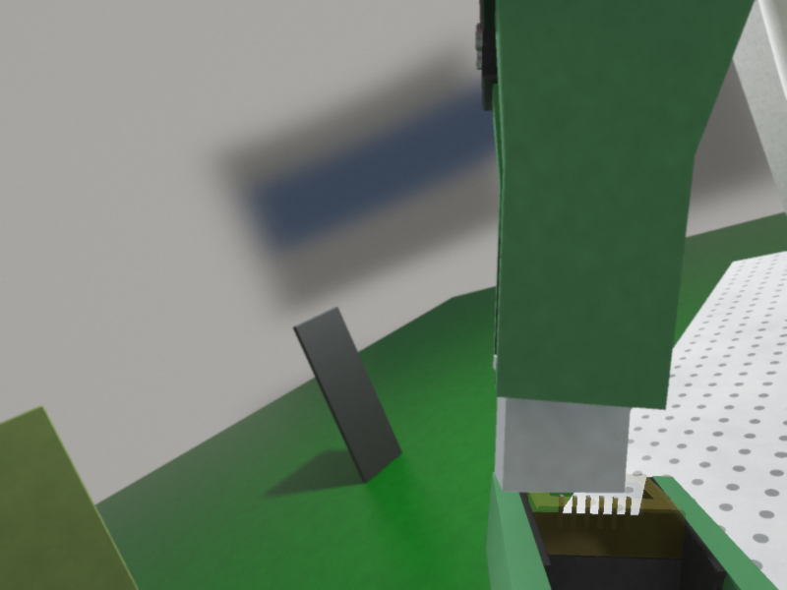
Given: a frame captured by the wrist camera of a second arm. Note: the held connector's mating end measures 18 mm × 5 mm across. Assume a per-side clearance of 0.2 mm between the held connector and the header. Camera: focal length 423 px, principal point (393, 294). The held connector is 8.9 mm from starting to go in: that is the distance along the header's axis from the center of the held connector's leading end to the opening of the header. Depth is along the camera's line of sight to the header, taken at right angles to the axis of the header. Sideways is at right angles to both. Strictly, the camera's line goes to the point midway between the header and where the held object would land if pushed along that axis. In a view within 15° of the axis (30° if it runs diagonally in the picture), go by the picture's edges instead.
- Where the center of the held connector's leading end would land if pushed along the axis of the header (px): (554, 538)
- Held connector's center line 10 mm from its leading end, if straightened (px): (560, 422)
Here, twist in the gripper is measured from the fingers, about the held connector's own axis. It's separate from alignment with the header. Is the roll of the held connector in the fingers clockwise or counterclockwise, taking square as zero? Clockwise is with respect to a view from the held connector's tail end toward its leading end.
Counterclockwise
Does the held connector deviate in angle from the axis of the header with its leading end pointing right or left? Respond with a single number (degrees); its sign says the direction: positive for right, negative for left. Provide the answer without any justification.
0
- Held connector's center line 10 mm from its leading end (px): (560, 422)
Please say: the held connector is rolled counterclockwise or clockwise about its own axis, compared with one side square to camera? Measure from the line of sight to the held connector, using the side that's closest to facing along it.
Counterclockwise
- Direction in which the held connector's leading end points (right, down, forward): [-0.01, 0.99, 0.11]
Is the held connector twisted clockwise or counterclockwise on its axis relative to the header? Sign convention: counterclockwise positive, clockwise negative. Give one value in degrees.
+1
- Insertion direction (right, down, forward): [-0.01, 0.99, 0.11]
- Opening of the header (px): (595, 489)
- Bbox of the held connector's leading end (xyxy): [494, 474, 624, 494]
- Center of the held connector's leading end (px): (557, 484)
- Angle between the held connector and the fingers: 0°
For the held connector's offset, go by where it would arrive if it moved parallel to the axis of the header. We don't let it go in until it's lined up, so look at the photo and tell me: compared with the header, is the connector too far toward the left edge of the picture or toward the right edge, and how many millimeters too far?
Toward the left edge, 6.0 mm
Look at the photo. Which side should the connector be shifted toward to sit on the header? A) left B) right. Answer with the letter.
B
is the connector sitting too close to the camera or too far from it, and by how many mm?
too close to the camera, 17.9 mm
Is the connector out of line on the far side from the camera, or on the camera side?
On the camera side, 17.9 mm.
